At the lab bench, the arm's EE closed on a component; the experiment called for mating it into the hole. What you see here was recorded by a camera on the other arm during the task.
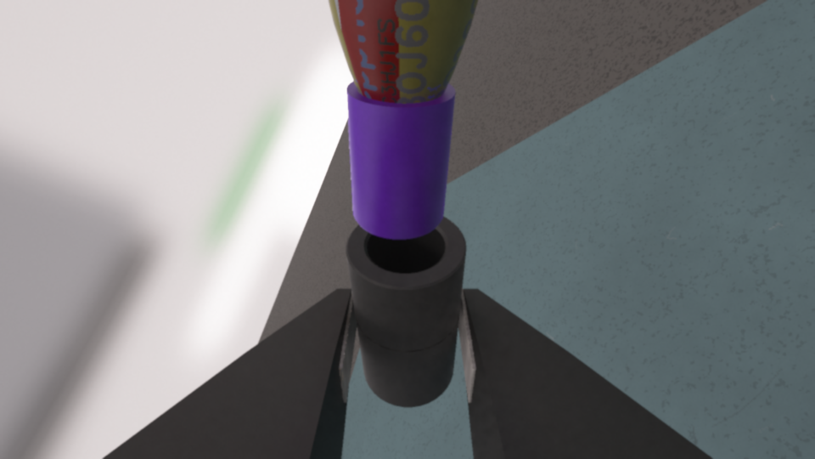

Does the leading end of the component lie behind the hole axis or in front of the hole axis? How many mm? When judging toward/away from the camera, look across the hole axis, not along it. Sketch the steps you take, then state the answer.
Tip at (398, 213), hole at (406, 242)
Gap along the axis ≈ 12.4 mm
Pushed straight in, it lands at (400, 263)
Its miss has a component of 20.6 px toward the viewer
Scale that way ≈ 3.45 px/mm
Offset = 20.6 / 3.45 = 6.0 mm
Answer: In front, 6.0 mm

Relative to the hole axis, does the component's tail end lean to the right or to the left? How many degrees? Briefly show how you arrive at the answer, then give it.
Tip at (398, 213)
30 mm back along its center line: (402, 27)
If it were straight, that would be at (392, 32)
The difference has a component of 10.3 px to the right
At about 7.56 px/mm, that's 10.3 / 7.56 = 1.4 mm
Its tail end leans asin(1.4 / 30) = 3° that way, so its tip points to the left
Answer: Right, 3°

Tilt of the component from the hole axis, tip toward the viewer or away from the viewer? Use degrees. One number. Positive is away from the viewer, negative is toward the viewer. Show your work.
If it were straight, the component would be seen about 52° from end-on
It's seen about 57° from end-on
Its tail end leans 57 - 52 = 5° away from the viewer, so its tip points toward the viewer
Answer: -5

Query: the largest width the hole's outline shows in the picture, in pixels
79 px

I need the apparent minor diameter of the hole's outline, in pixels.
53 px

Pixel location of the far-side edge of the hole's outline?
(405, 218)

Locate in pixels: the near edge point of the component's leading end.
(399, 239)

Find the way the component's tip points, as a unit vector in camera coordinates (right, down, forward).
[-0.03, 0.81, 0.58]

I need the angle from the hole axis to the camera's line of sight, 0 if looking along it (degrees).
48°
